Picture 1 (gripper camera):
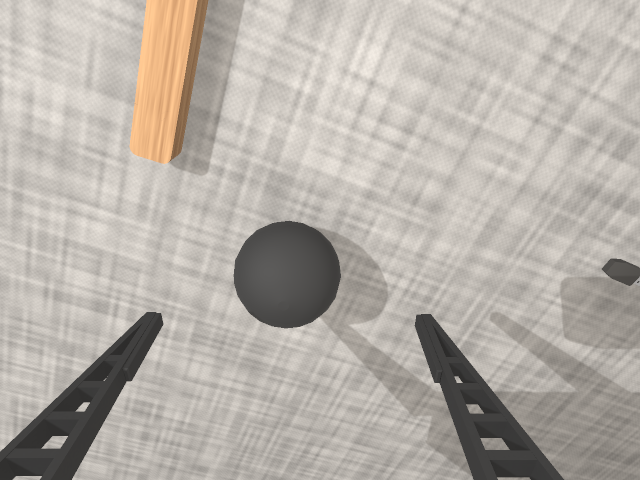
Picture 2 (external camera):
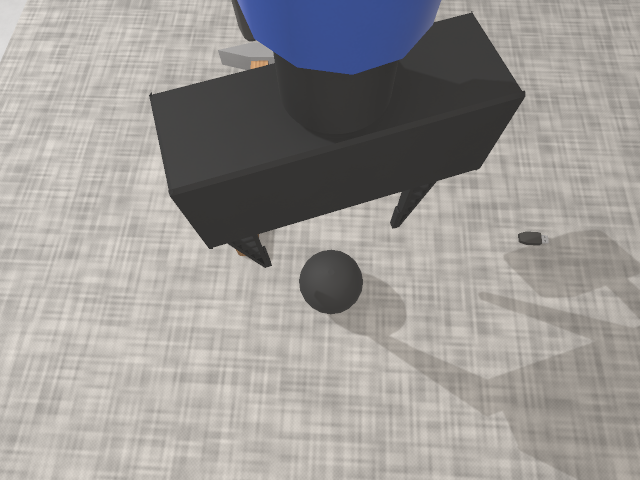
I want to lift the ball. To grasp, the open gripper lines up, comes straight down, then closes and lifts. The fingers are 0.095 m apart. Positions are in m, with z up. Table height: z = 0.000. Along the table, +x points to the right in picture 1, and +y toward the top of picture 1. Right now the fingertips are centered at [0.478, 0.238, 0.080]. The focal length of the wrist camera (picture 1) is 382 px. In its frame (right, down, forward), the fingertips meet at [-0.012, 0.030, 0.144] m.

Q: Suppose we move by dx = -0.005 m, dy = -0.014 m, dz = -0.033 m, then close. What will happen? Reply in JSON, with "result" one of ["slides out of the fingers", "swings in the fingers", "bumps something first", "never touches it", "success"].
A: {"result": "slides out of the fingers"}
